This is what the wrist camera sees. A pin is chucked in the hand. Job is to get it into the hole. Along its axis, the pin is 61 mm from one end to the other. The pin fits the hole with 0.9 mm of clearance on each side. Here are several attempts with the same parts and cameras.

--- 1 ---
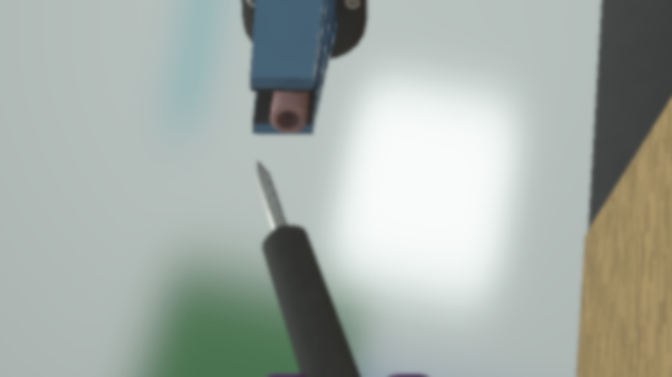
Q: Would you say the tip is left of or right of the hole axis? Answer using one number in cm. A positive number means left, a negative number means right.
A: 0.5

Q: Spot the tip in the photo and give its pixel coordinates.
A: (257, 161)

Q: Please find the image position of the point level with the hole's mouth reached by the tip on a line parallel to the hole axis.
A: (263, 124)

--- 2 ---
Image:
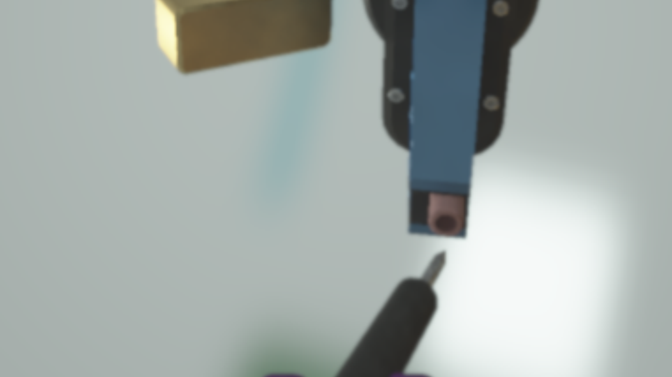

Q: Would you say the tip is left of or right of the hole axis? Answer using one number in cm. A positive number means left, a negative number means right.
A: 0.0

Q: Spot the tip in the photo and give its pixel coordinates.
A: (445, 251)

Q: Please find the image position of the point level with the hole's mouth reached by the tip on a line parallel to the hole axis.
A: (446, 223)

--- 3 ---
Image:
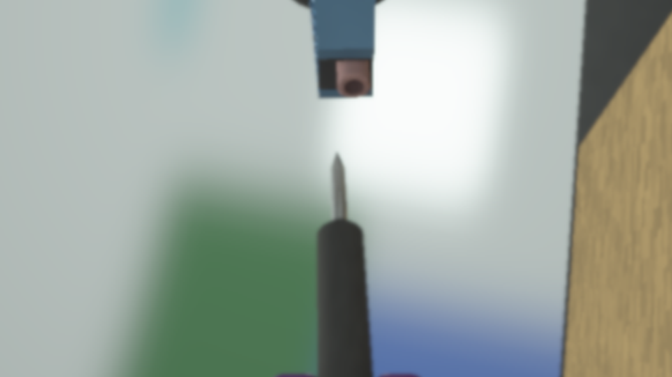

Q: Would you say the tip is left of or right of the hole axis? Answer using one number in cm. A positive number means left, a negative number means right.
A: 0.4

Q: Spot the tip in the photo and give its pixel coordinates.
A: (337, 152)

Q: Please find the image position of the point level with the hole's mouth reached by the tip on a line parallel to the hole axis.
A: (335, 76)

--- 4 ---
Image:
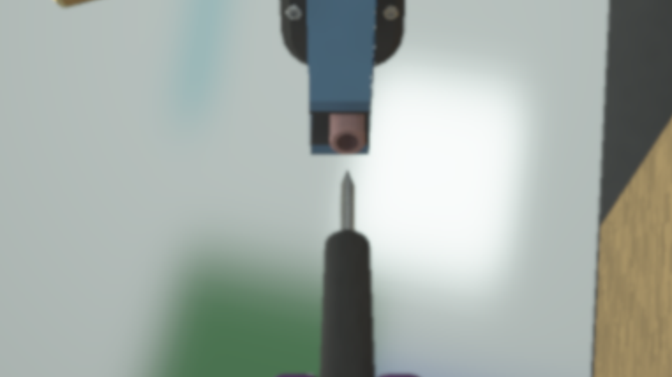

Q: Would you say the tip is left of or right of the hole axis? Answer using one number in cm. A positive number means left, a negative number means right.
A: 0.0

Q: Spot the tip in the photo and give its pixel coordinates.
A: (347, 170)

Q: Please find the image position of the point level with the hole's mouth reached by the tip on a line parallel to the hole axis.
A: (347, 142)

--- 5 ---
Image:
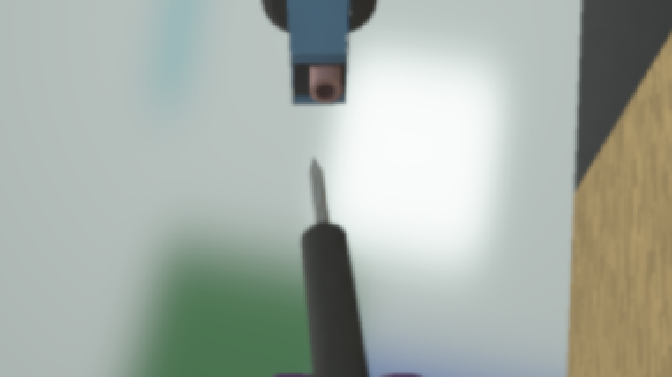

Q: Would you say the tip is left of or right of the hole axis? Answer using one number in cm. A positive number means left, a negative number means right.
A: 0.3

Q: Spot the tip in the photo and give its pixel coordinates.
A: (313, 157)

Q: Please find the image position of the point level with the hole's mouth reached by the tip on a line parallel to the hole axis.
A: (314, 79)

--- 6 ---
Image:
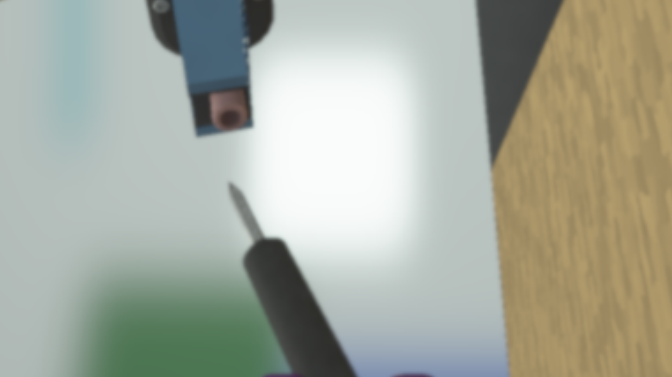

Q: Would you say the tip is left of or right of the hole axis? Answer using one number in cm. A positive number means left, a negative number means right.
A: 0.2

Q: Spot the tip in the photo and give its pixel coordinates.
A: (228, 181)

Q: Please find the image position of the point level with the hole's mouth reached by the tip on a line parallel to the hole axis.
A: (221, 120)
